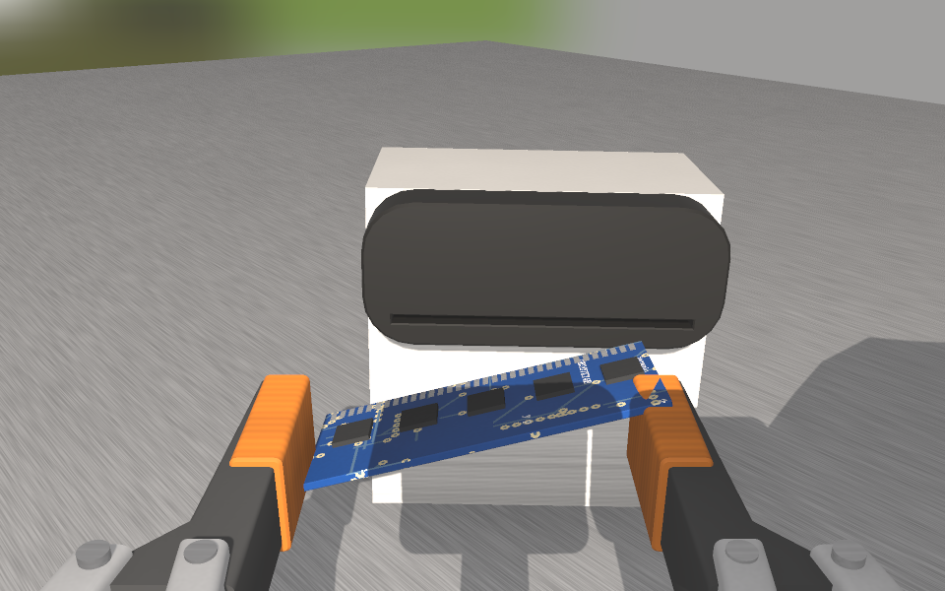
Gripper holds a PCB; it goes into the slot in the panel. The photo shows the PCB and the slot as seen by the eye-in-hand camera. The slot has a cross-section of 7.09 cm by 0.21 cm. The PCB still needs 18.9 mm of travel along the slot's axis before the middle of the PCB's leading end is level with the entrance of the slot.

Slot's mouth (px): [542, 322]
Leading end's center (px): [482, 381]
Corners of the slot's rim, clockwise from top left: [395, 315], [689, 320], [688, 328], [395, 323]
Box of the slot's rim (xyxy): [395, 315, 689, 328]
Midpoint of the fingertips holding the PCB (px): [471, 416]
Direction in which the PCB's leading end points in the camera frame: [0.00, -0.30, 0.95]
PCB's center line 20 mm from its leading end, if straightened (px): [484, 427]
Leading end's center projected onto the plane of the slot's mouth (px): [481, 344]

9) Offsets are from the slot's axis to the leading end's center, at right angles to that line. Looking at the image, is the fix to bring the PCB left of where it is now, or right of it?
The fix is to bring it right.

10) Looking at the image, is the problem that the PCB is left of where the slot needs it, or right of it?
It's left of it.

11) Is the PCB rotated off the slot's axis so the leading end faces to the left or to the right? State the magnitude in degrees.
0.4° left

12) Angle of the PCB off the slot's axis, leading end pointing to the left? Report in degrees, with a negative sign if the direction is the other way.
+0.4

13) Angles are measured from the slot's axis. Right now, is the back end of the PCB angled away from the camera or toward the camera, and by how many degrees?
Toward the camera, 4.1 degrees

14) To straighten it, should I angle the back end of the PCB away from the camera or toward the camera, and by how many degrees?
Away from the camera, 4.1 degrees

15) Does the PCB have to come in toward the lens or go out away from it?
in

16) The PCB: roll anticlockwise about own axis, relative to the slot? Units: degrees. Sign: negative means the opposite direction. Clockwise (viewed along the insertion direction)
+15.3

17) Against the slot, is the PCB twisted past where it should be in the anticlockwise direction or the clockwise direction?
anticlockwise

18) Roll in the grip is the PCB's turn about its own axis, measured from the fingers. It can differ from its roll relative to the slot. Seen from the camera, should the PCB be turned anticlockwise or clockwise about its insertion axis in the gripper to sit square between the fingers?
Clockwise

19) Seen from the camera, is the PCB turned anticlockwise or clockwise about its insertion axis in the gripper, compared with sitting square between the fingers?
Anticlockwise
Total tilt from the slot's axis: 4.1°
